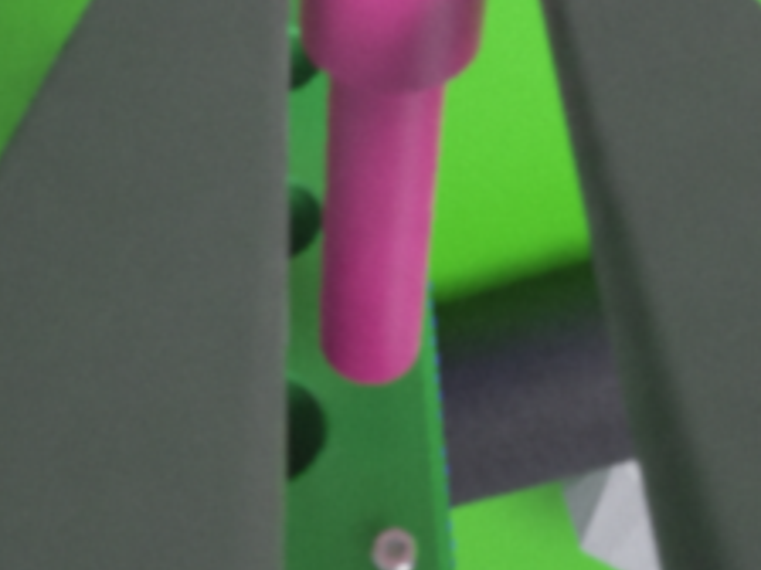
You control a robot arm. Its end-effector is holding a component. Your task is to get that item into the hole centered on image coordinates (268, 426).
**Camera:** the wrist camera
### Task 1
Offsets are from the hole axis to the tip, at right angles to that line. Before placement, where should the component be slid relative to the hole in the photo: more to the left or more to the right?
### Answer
It should be slid more to the left.
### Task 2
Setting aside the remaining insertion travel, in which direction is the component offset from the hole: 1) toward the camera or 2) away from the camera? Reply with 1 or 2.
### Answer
2
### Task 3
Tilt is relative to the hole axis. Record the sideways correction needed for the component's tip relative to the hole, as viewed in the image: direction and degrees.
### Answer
Right, 3°
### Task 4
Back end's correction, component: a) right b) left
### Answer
b
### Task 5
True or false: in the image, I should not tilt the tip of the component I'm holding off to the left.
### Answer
True
